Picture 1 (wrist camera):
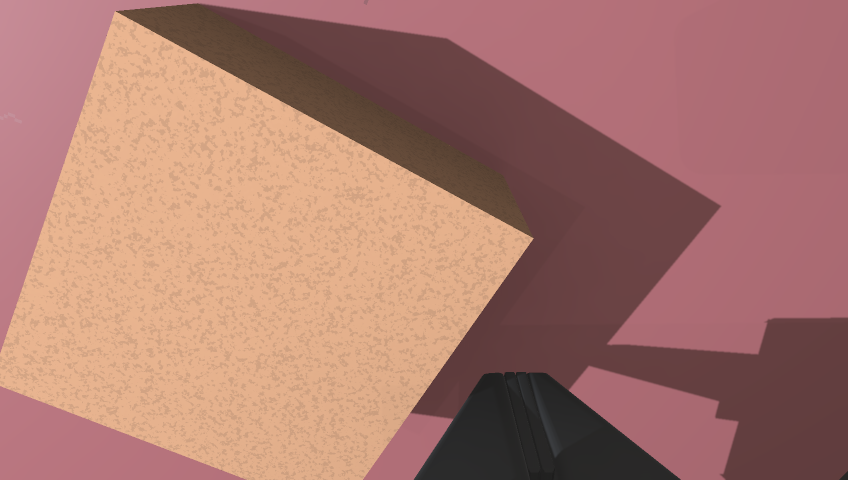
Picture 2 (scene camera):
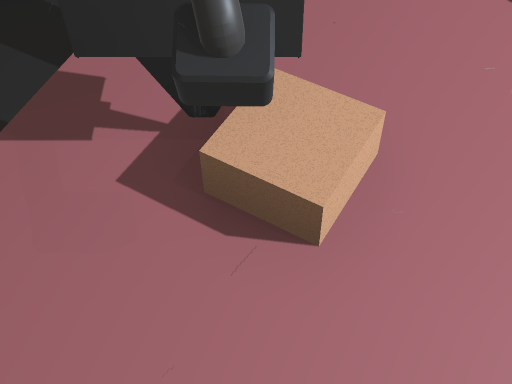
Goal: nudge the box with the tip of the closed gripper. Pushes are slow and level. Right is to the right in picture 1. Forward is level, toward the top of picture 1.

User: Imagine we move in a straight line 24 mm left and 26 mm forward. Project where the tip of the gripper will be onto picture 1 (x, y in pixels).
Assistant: (398, 272)

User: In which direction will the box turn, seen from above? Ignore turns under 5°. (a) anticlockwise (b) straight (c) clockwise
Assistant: a

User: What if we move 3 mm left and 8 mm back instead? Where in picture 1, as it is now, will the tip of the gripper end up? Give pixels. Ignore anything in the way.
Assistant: (497, 411)

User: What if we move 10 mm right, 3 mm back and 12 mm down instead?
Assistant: (549, 359)

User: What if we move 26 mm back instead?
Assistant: (507, 472)

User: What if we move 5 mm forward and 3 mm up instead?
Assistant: (518, 366)
